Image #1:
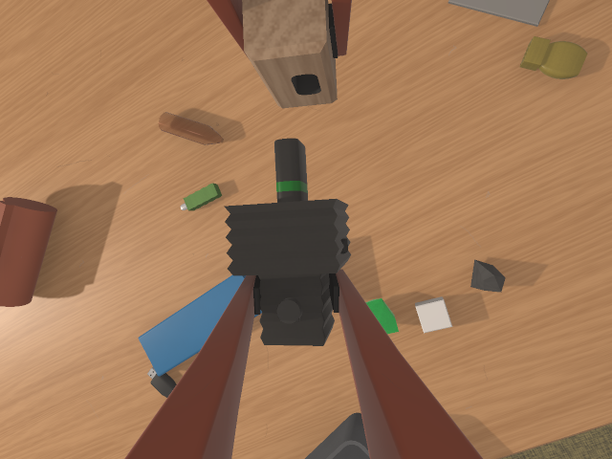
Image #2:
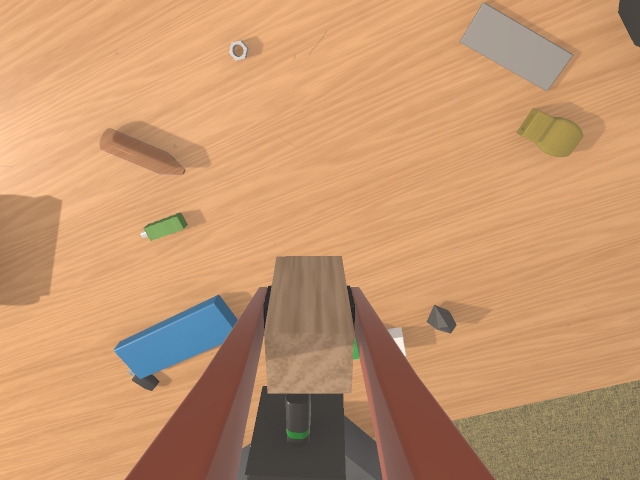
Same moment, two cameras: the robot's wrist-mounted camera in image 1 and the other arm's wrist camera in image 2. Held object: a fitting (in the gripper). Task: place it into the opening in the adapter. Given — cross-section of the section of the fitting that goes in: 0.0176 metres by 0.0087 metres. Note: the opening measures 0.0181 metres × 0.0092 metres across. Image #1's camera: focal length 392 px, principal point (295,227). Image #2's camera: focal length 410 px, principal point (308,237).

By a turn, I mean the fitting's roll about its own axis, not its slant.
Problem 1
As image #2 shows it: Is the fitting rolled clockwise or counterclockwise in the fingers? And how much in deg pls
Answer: Clockwise, 13 degrees
